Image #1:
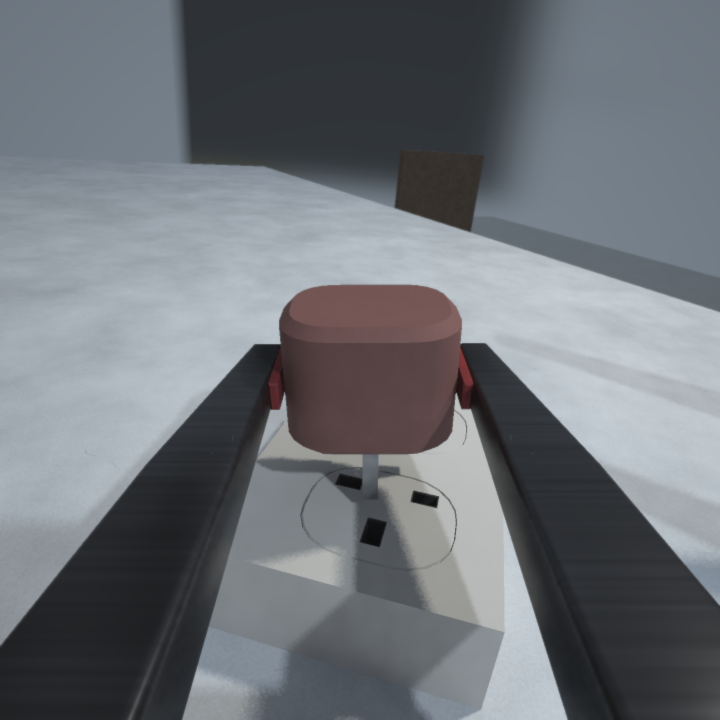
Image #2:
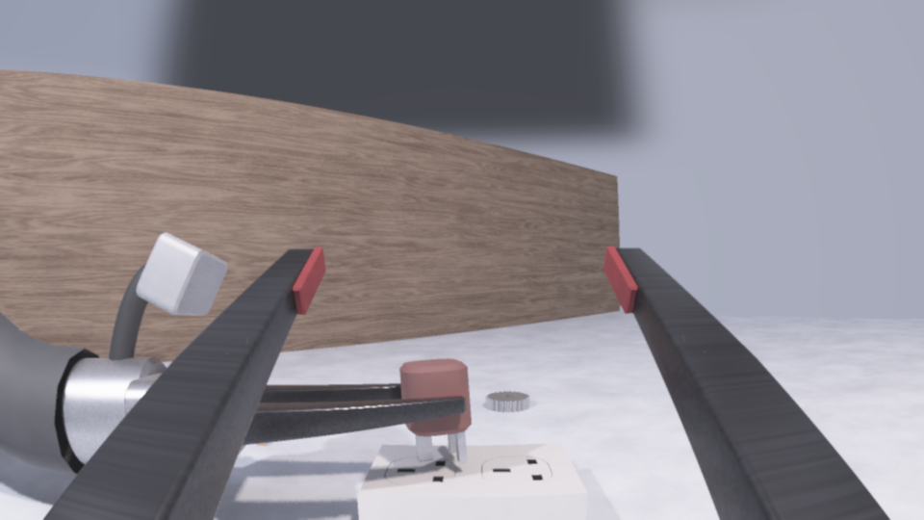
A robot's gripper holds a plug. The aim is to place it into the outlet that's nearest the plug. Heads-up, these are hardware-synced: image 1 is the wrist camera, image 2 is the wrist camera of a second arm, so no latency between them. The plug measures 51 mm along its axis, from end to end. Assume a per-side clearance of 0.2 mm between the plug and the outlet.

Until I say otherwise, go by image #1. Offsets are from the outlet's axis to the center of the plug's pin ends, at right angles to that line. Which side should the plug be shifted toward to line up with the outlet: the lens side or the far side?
the lens side
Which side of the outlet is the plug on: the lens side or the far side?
the far side
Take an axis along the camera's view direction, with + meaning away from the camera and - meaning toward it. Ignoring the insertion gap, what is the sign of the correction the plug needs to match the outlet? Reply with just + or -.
-
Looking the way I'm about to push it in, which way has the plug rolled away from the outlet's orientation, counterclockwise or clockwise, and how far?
Counterclockwise, 13.7°.
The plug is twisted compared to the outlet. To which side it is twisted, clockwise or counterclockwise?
Counterclockwise
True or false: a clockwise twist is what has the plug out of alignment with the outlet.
False
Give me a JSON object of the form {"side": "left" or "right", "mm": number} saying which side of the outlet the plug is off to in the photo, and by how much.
{"side": "left", "mm": 4.0}
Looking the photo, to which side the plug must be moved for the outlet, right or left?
Right
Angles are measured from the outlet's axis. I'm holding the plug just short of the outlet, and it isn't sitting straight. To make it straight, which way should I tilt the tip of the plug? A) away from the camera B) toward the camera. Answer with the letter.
B
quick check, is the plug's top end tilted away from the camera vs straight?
no
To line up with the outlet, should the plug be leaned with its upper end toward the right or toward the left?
Its upper end should be leaned toward the right.
